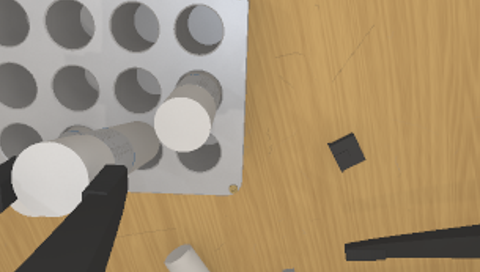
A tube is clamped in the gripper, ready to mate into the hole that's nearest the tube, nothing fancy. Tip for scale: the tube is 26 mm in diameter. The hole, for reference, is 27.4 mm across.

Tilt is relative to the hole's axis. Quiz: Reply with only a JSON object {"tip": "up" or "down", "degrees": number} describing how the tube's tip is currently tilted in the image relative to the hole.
{"tip": "down", "degrees": 12}

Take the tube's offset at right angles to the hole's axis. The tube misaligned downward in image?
No
